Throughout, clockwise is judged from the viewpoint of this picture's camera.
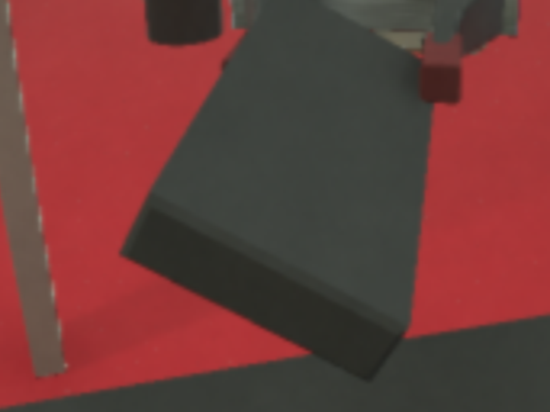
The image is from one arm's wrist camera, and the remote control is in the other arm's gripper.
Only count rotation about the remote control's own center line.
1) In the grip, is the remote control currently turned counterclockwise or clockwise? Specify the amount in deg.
29 degrees clockwise
